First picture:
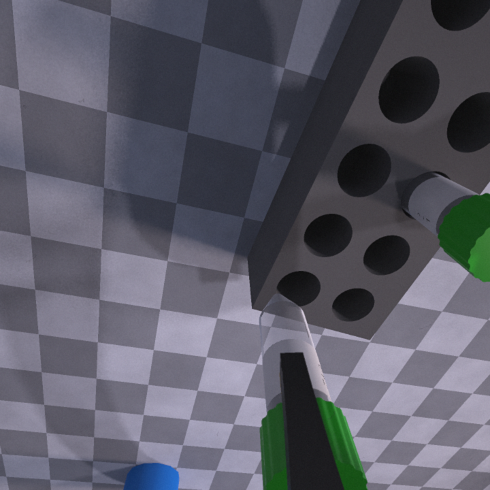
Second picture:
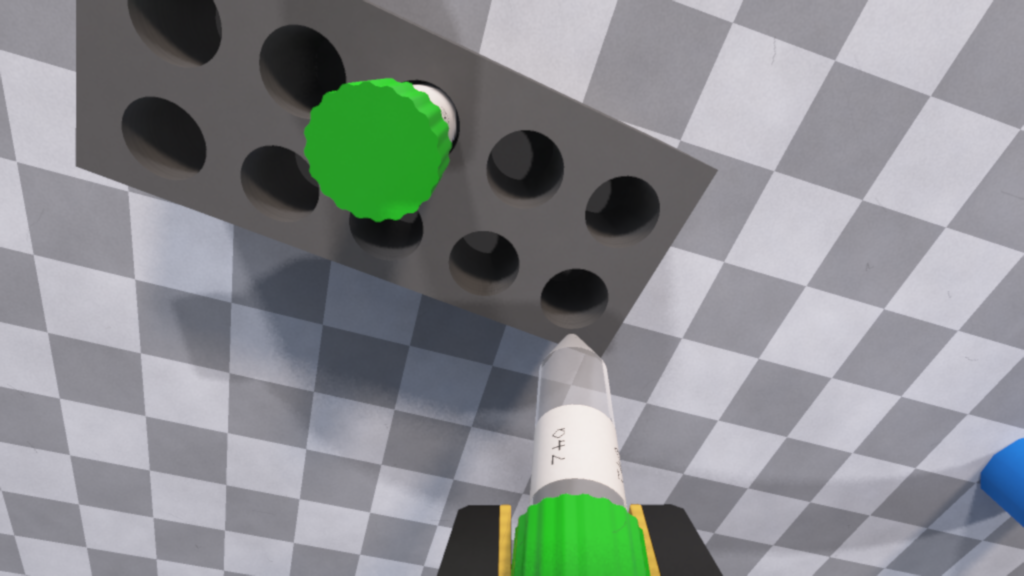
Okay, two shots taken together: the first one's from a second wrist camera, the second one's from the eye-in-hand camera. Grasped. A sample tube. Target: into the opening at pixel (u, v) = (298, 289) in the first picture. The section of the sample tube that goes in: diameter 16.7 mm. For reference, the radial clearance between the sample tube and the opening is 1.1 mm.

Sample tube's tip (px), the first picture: [277, 297]
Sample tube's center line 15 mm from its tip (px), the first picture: [281, 320]
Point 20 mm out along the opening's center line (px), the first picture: [308, 322]
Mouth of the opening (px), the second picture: [574, 299]
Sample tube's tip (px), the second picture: [571, 340]
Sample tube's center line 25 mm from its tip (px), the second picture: [573, 402]
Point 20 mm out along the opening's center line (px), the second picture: [584, 339]
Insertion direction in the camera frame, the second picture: [0.00, -0.45, 0.90]
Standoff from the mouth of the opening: 5.7 mm
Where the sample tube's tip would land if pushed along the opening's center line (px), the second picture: [569, 329]
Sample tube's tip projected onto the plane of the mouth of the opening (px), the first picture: [275, 289]
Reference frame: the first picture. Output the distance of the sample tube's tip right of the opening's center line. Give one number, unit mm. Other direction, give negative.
-9.2
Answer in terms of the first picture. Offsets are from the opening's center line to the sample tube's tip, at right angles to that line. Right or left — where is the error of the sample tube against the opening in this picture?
Left
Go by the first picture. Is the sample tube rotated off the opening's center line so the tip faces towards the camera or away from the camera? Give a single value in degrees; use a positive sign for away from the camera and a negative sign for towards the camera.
6
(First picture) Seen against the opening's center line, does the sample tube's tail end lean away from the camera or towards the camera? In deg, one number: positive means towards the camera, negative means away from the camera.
6
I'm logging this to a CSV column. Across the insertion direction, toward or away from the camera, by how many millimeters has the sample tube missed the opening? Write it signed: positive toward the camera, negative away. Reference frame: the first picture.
3.0
